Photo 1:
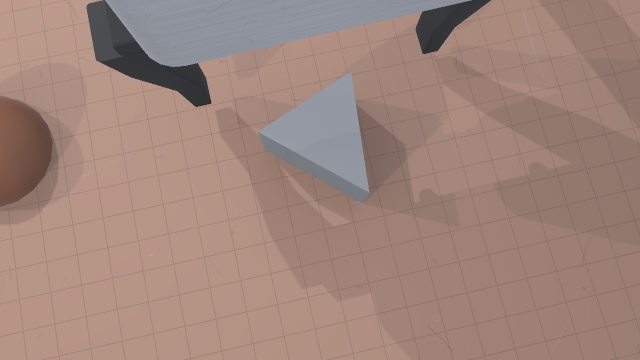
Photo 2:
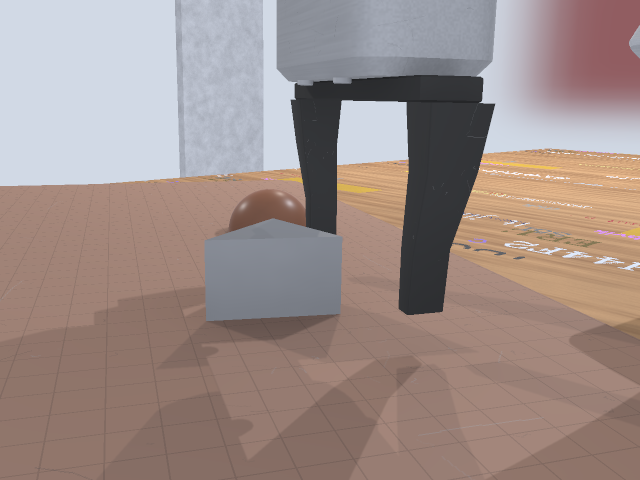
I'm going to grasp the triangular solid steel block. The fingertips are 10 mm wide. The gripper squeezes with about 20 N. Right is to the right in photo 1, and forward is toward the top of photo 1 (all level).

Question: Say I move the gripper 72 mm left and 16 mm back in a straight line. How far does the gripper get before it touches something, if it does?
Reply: About 58 mm
